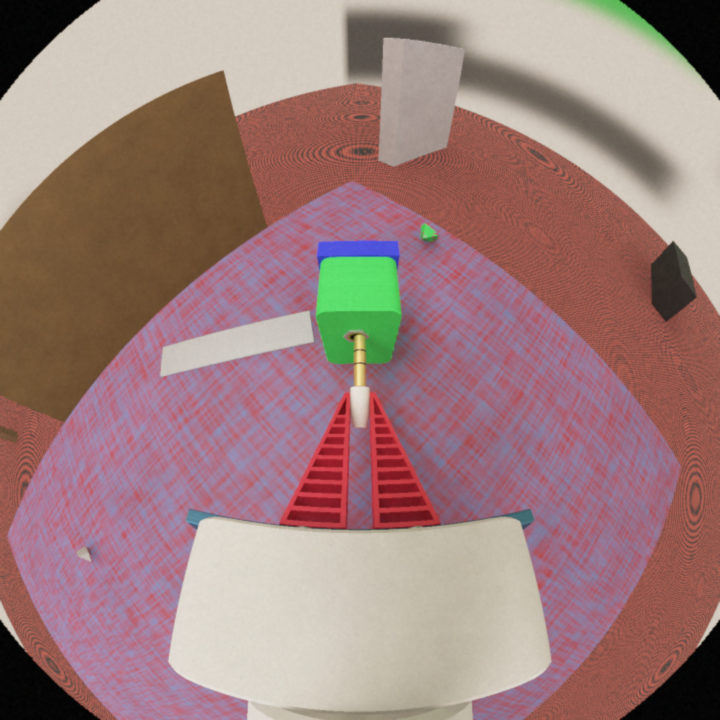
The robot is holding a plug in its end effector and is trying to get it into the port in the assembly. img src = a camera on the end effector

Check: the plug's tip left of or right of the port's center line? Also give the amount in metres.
right, 0.0021 m

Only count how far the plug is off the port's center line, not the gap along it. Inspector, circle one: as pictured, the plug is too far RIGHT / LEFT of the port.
Right

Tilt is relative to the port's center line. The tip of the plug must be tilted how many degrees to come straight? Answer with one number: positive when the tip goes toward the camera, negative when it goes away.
-5.4°

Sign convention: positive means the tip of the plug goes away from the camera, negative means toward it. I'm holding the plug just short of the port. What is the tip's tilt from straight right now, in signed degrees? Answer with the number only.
-5.4

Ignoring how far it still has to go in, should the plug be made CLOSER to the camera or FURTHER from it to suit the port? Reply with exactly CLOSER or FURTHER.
FURTHER

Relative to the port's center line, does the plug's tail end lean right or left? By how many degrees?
left, 0.5 degrees

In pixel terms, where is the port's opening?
(356, 337)

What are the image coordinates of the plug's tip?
(360, 335)

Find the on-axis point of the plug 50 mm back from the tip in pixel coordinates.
(360, 426)

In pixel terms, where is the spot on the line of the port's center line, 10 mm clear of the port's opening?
(356, 353)

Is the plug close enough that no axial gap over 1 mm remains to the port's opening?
yes

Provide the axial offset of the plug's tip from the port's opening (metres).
0.0004 m

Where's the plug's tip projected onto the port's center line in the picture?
(356, 337)

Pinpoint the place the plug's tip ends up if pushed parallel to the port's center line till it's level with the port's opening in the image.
(359, 335)
